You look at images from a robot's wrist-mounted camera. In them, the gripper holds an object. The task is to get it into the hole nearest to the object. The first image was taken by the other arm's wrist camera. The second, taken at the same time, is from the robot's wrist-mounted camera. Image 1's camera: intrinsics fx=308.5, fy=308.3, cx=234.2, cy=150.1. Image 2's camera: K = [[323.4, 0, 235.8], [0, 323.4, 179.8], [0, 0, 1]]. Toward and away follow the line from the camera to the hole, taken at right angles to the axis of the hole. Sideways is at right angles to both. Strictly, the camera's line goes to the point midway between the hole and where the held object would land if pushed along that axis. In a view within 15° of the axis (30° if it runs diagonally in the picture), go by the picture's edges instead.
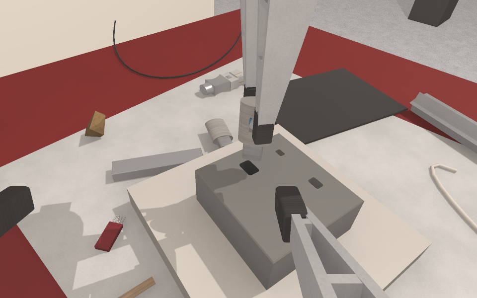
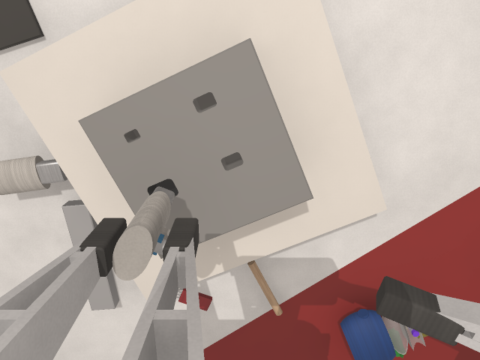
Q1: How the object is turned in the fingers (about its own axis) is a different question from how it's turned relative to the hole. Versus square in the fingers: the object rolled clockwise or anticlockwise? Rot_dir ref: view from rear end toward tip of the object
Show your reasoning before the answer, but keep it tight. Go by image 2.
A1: Across its tip, its midline runs from (152, 197) to (170, 204)
Square in the fingers, that would run from (152, 201) to (171, 201)
So it's rolled about 23° clockwise
So: clockwise
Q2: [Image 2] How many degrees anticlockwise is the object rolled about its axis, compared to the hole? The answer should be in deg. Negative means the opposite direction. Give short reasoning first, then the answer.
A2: Across its tip, its midline runs from (152, 197) to (170, 204)
Matched to the hole, that would run from (157, 193) to (166, 209)
So it's rolled about 43° anticlockwise
So: 43
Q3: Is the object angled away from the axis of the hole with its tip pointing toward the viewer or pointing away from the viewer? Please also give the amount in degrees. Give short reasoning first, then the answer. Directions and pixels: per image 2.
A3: If it were straight, the object would be seen about 26° from end-on
It's seen about 26° from end-on
Its rear end leans 26 - 26 = 0°
So: 0 degrees
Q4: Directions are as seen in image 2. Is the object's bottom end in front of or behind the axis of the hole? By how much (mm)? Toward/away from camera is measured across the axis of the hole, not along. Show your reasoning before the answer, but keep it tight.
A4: Image 2: tip at (161, 201), hole at (162, 191)
Image 1: tip at (252, 155), hole at (249, 167)
Let g be the gap along the axis, d the offset away from image 2's camera, and s the offset to the right in image 2
s ≈ 1.9 mm
In image 2 it looks 4.1 mm out along the axis: 0.41 g + 0.91 d - 0.01 s = 4.1
In image 1 it looks 8.3 mm out along the axis: 0.71 g + 0.17 d - 0.68 s = 8.3
Solving: g = 13.9 mm, d = -1.7 mm
So: in front, 1.7 mm
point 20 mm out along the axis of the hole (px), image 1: (251, 146)
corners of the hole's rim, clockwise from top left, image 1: (238, 164), (248, 159), (260, 170), (249, 176)
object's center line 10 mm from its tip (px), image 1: (253, 145)
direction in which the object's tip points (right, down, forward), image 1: [-0.04, 0.75, 0.66]
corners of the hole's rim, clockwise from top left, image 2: (145, 188), (170, 177), (179, 194), (155, 204)
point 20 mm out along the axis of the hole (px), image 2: (153, 207)
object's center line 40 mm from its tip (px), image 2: (136, 247)
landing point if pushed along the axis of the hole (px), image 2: (167, 190)
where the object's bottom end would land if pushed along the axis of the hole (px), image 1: (250, 169)
